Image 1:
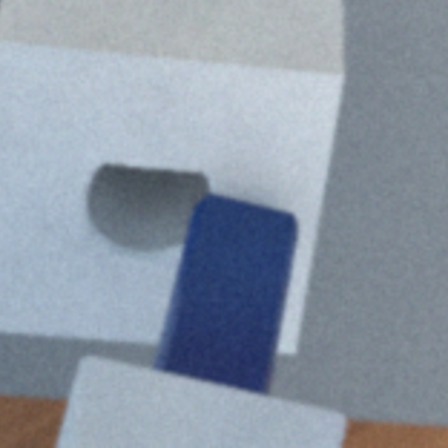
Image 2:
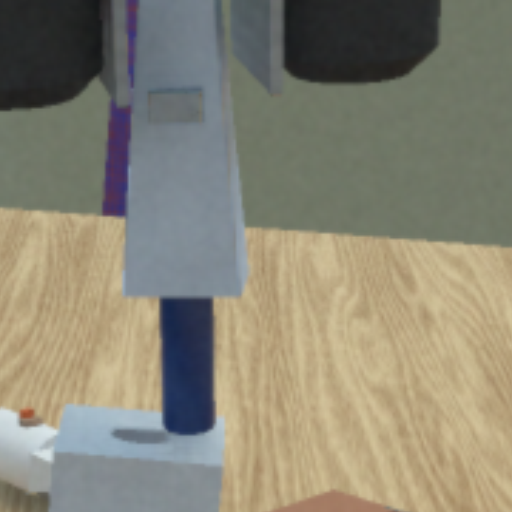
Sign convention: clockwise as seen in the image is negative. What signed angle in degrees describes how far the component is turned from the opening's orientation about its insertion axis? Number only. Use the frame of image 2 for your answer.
-5.9

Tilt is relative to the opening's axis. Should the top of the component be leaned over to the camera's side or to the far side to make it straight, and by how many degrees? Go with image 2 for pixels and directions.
To the far side, 4.9 degrees.

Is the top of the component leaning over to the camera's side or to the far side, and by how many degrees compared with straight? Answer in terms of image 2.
To the camera's side, 4.9 degrees.

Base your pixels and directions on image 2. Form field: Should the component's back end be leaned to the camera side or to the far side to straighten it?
The back end should be leaned 4.9° to the far side.

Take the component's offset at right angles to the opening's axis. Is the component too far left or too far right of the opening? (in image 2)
right

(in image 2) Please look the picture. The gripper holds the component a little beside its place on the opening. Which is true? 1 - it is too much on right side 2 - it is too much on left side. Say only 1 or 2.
1

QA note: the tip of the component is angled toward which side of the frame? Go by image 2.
Right

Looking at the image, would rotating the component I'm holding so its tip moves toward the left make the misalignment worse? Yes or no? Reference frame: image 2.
No

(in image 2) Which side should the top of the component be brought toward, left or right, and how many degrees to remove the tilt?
Right, 6.2°
